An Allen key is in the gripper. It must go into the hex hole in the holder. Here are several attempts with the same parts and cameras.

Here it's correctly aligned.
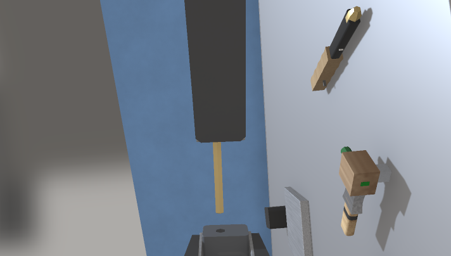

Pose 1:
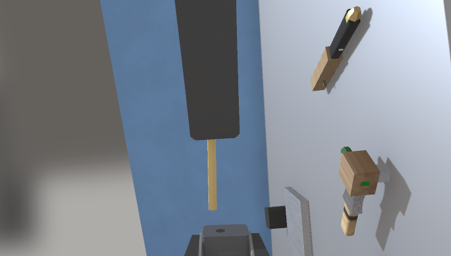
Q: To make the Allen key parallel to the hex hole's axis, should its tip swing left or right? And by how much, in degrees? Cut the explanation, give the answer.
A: 2° right

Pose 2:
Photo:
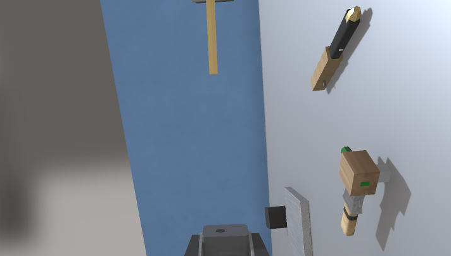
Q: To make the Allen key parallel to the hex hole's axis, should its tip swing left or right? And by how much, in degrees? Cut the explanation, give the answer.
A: 0°
